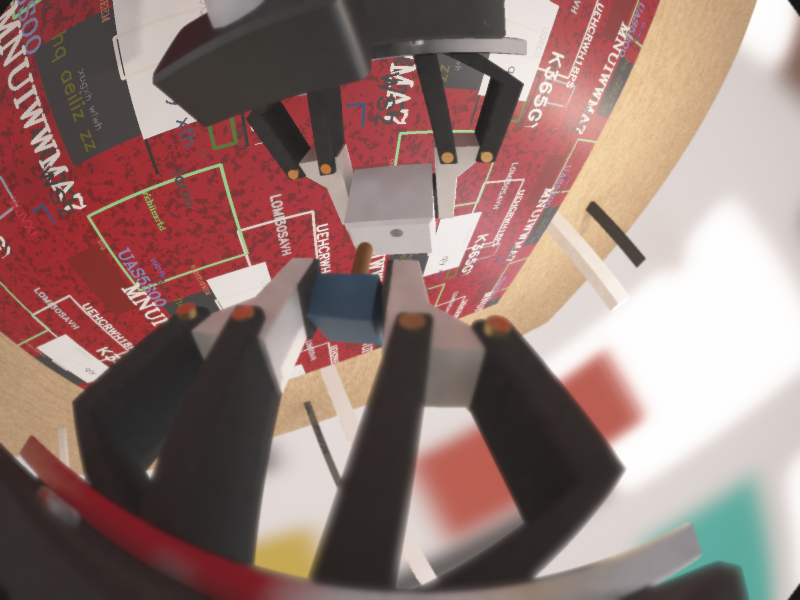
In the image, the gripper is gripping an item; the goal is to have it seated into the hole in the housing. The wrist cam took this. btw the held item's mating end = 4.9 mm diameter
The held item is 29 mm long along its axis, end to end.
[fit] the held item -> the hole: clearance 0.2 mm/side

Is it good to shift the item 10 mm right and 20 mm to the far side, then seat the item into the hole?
Not yet. Swing the item's rear end 5 degrees right and 3 degrees to the far side, pivoting on its tip. Then make that move, and guide it straight in.
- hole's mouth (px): [396, 233]
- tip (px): [366, 243]
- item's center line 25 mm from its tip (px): [349, 318]
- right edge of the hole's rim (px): [403, 233]
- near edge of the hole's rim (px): [397, 229]
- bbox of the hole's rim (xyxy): [389, 229, 403, 237]
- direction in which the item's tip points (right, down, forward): [0.12, -0.87, 0.47]
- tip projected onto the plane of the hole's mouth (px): [372, 196]
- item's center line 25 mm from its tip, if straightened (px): [357, 321]
